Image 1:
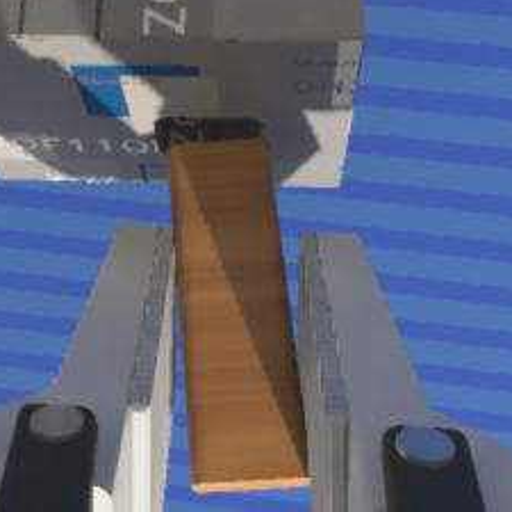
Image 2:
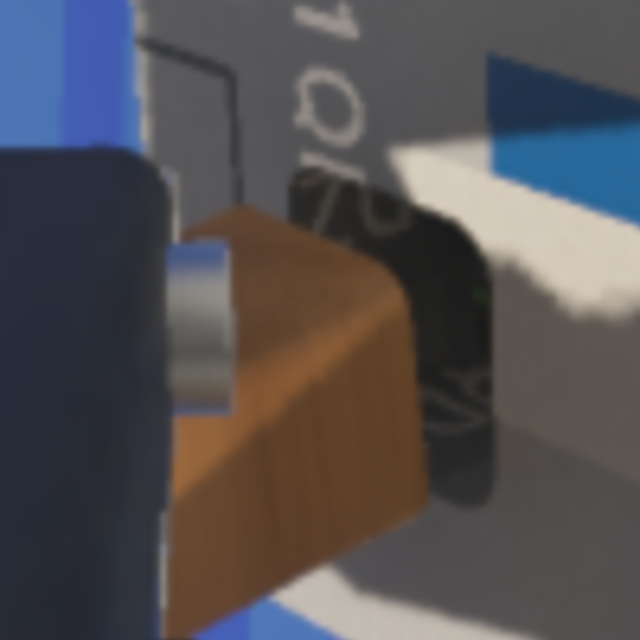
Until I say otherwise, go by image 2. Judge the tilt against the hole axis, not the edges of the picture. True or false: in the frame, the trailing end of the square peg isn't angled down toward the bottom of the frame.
False

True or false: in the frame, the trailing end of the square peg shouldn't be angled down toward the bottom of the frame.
True

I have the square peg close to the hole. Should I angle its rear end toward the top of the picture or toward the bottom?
Top

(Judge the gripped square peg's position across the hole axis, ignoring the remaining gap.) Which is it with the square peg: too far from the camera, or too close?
Too far from the camera, 2.3 mm.

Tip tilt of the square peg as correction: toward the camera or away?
As correction, the tip should be tilted 3.5° away from the camera.

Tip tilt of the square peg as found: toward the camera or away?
As found, the tip is tilted 3.5° toward the camera.

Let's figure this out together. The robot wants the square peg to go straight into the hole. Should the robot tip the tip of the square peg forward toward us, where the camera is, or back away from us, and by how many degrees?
Back away from us, 3.5 degrees.
